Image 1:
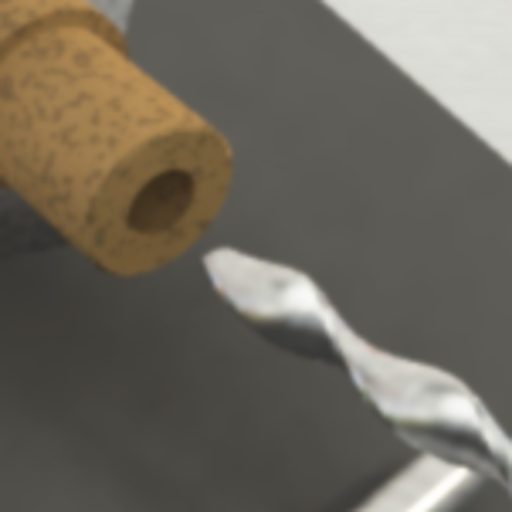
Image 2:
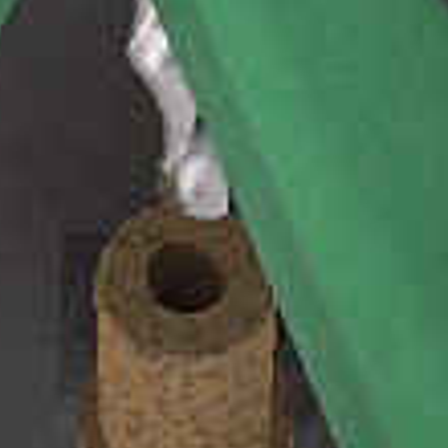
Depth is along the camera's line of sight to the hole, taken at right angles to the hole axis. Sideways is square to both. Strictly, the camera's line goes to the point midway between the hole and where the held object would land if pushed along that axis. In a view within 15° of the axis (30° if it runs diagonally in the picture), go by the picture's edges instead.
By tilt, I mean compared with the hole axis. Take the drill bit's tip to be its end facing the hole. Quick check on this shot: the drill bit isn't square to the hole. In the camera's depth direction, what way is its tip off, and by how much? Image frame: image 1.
Toward the camera, 7°
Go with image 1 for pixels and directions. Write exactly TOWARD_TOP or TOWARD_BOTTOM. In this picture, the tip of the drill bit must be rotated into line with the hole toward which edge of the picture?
TOWARD_TOP
